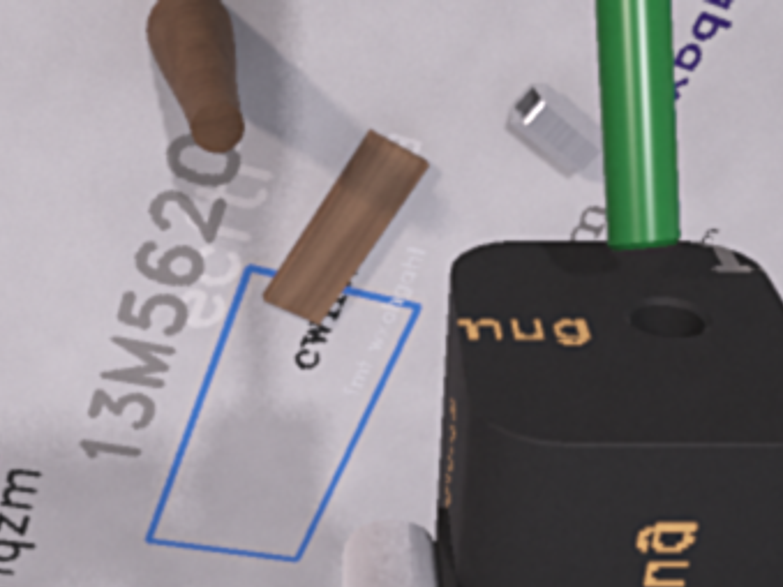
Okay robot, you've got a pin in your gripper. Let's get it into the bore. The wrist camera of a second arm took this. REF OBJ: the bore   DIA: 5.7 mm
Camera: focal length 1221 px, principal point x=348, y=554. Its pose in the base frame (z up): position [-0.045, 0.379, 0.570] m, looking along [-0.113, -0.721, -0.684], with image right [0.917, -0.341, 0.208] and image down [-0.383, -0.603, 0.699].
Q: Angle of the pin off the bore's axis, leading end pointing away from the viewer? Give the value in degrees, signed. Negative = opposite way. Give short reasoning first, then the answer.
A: If it were straight, the pin would be seen about 66° from end-on
It's seen about 90° from end-on
Its back end leans 90 - 66 = 24° away from the viewer, so its leading end points toward the viewer
Answer: -24

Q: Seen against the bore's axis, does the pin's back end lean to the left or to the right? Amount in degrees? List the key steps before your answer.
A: Leading end at x=644, y=247
10 mm back along its center line: x=637, y=103
If it were straight, that would be at x=666, y=110
The difference has a component of 30.9 px to the left
At about 14.62 px/mm, that's 30.9 / 14.62 = 2.1 mm
Its back end leans asin(2.1 / 10) = 12° that way, so its leading end points to the right
Answer: 12° left

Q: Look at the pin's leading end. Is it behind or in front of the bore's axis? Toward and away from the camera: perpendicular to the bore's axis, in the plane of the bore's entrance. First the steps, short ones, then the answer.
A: Leading end at x=644, y=247, bore at x=668, y=316
Gap along the axis ≈ 5.6 mm
Pushed straight in, it lands at x=632, y=317
Its miss has a component of 4.5 px toward the viewer
Scale that way ≈ 6.1 px/mm
Offset = 4.5 / 6.1 = 0.7 mm
Answer: in front

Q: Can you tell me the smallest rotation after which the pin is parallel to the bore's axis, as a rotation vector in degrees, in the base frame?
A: [24, -10, -1]

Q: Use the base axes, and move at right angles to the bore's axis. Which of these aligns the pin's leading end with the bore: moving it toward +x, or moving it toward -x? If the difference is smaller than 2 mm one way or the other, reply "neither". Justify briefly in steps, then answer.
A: Move to the right ≈ 2.6 mm, along [0.84, -0.28, 0.46]
Move away from the viewer ≈ 0.7 mm, along [0.39, -0.27, -0.88]
x: 2.6 × 0.84 + 0.7 × 0.39 = 2.5 mm
Answer: +x

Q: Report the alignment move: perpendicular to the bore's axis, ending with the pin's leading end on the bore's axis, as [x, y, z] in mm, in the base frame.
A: [2.5, -0.9, 0.5]
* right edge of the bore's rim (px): x=706, y=321
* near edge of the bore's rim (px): x=665, y=334
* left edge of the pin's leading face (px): x=613, y=250
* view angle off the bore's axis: 63°
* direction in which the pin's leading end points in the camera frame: [0.10, 0.97, 0.23]
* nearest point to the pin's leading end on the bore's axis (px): x=680, y=247
